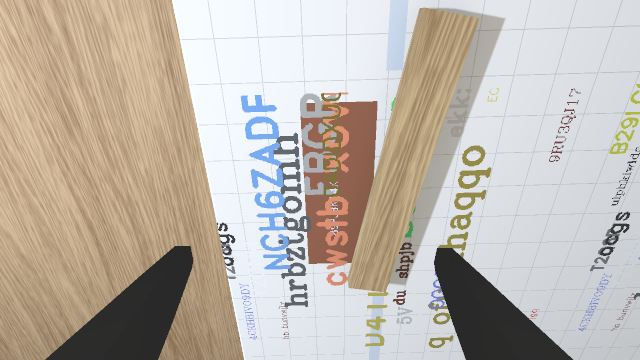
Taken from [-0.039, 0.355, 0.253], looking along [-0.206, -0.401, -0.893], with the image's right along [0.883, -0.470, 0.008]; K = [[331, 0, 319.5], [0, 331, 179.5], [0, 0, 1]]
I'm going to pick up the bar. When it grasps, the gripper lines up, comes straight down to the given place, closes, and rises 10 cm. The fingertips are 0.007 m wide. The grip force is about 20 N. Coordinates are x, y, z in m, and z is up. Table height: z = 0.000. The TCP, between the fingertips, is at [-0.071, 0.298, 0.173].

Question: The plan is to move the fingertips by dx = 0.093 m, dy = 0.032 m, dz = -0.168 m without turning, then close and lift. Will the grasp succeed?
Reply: No
